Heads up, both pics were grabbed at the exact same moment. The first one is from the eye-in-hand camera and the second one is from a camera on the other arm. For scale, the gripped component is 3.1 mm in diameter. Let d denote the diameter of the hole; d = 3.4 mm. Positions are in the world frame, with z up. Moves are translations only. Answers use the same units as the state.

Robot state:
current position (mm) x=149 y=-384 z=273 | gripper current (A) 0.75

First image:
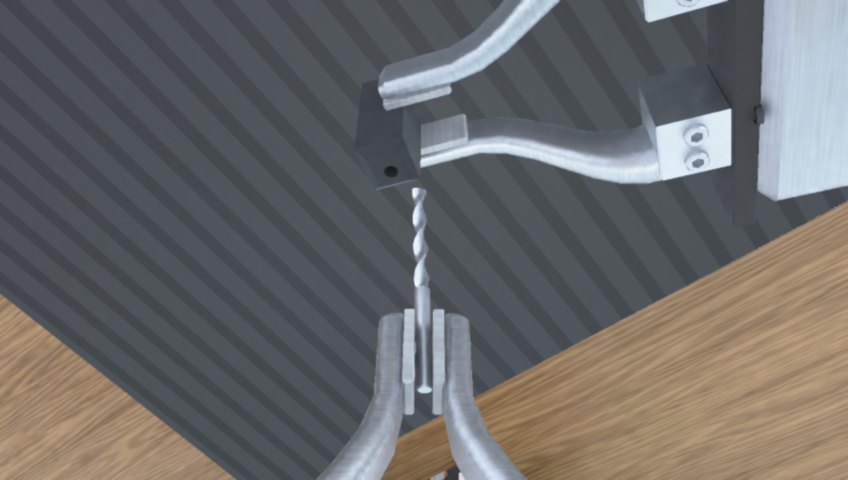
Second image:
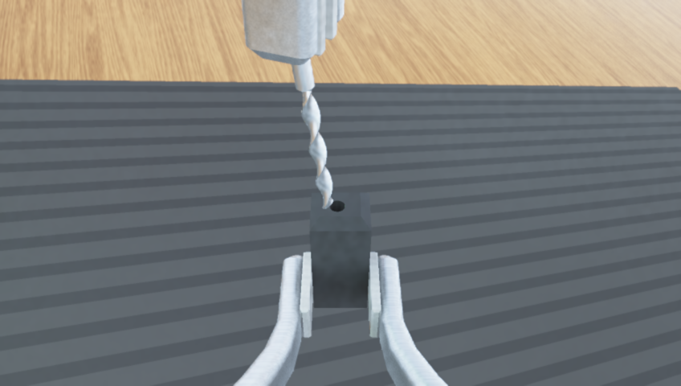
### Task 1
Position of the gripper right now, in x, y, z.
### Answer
x=149 y=-384 z=273

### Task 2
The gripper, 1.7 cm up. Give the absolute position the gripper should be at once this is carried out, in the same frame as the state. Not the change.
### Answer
x=149 y=-384 z=290
